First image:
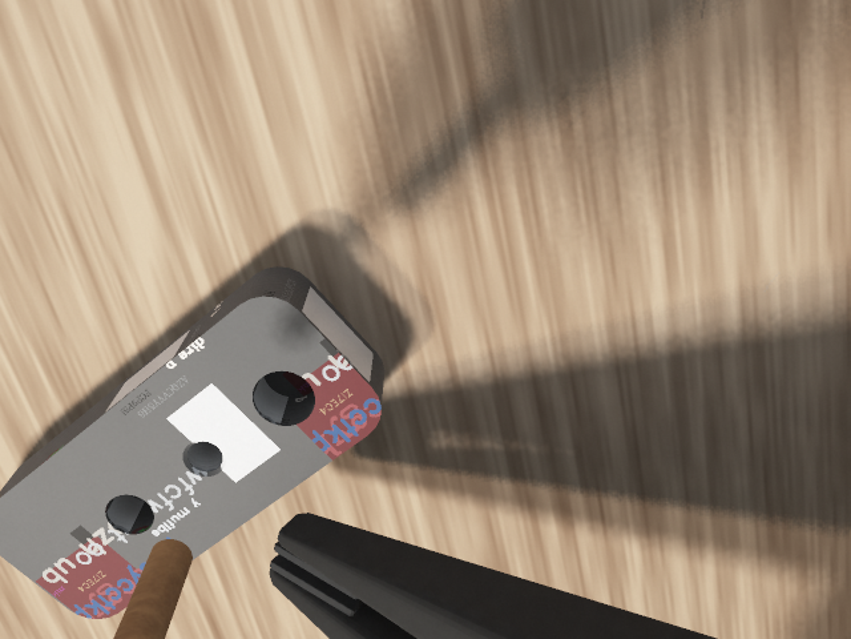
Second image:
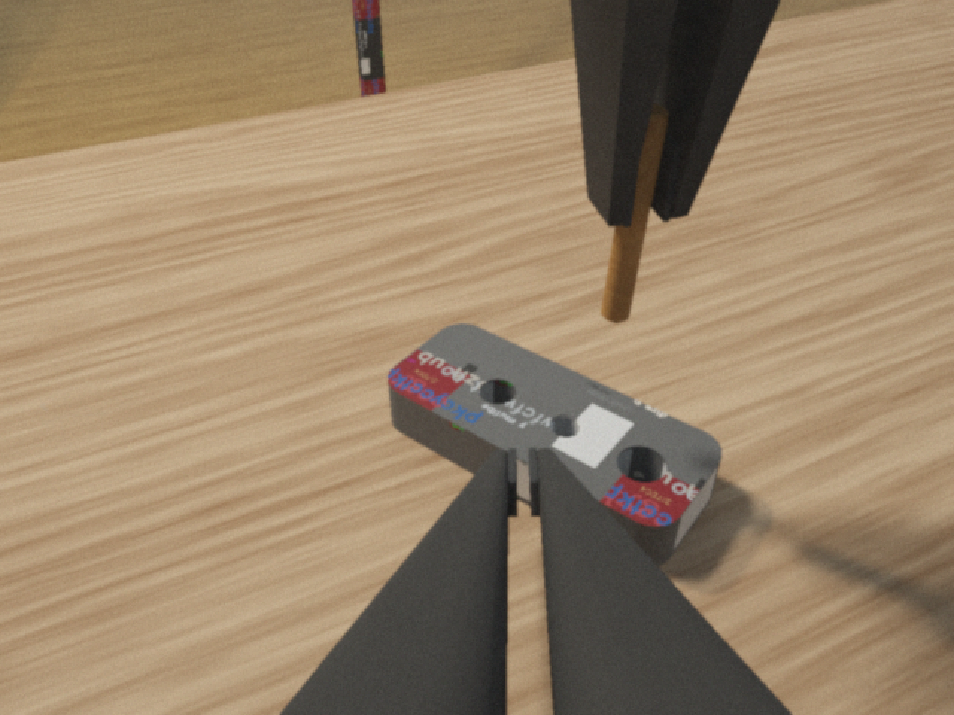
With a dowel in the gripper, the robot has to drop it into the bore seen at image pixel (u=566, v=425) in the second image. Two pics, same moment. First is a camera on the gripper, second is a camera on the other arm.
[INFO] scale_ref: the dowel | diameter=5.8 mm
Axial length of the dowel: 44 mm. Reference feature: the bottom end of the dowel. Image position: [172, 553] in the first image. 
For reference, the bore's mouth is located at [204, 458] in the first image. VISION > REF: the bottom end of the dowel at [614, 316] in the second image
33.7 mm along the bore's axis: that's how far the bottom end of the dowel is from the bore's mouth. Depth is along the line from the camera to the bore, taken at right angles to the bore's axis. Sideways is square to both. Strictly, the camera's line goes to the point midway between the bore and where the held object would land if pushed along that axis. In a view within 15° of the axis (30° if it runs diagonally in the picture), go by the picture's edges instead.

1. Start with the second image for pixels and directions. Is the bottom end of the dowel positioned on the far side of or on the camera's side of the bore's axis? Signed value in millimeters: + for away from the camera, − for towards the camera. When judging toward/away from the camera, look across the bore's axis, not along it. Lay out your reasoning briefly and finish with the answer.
The second image: leading end at [614, 316], bore at [566, 425]
The first image: leading end at [172, 553], bore at [204, 458]
Let g be the gap along the axis, d the offset away from the second image's camera, and s the offset to the right in the second image
s ≈ 7.7 mm
In the second image it looks 23.1 mm out along the axis: 0.72 g + 0.7 d - 0.02 s = 23.1
In the first image it looks 1.2 mm across the axis (right is positive): -1.0 d - 0.03 s = 1.2
Solving: g = 33.7 mm, d = -1.4 mm
=> -1.4

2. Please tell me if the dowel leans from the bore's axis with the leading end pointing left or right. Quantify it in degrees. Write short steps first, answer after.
Leading end at [614, 316]
30 mm back along its center line: [638, 183]
If it were straight, that would be at [632, 181]
The difference has a component of 6.7 px right
At about 5.68 px/mm, that's 6.7 / 5.68 = 1.2 mm
Its tail end leans asin(1.2 / 30) = 2° that way, so its leading end points left
=> Left, 2°

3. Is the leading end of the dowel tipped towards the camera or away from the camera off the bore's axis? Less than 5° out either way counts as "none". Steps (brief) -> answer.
If it were straight, the dowel would be seen about 54° from end-on
It's seen about 53° from end-on
Its tail end leans 54 - 53 = 1° towards the camera, so its leading end points away from the camera
=> none

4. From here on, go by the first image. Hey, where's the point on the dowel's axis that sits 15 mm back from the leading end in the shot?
[142, 629]

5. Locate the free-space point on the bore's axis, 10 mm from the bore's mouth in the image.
[190, 491]

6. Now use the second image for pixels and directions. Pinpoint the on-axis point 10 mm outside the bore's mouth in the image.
[569, 393]

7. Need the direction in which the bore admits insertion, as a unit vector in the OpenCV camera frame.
[0.00, 0.77, 0.64]

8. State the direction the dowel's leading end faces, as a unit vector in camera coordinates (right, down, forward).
[-0.03, 0.76, 0.65]

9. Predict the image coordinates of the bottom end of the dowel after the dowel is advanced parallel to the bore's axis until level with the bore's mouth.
[599, 434]

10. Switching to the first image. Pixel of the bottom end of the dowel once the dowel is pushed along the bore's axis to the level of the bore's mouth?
[224, 427]

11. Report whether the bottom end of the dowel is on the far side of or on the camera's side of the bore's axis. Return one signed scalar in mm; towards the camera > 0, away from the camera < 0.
7.7
